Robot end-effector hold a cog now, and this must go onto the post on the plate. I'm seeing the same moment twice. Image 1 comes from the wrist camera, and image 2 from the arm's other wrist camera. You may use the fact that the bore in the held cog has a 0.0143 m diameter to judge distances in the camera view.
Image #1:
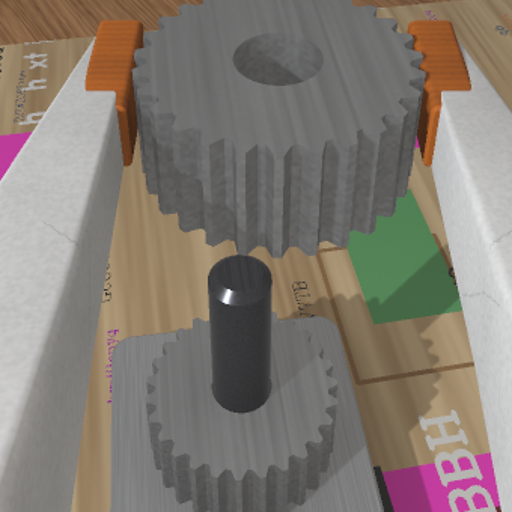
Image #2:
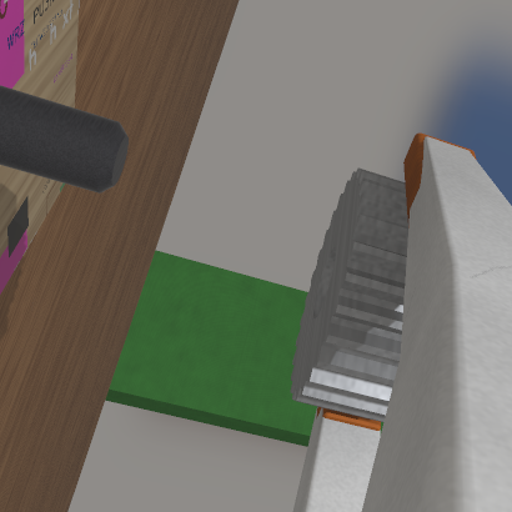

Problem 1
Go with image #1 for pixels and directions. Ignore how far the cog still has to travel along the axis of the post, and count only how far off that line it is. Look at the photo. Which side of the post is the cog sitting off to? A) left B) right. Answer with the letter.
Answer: B

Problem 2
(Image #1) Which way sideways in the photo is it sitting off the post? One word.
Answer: right

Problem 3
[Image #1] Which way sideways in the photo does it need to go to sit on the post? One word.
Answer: left

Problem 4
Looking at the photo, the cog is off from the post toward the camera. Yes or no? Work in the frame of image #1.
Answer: Yes
